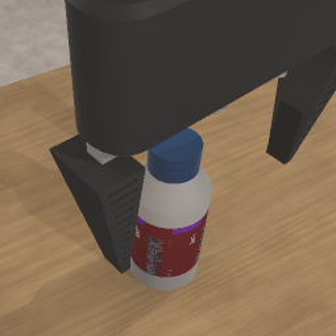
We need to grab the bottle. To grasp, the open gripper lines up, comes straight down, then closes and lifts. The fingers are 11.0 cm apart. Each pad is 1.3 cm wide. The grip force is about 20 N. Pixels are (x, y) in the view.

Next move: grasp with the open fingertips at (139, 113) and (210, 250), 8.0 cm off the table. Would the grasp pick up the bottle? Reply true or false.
true
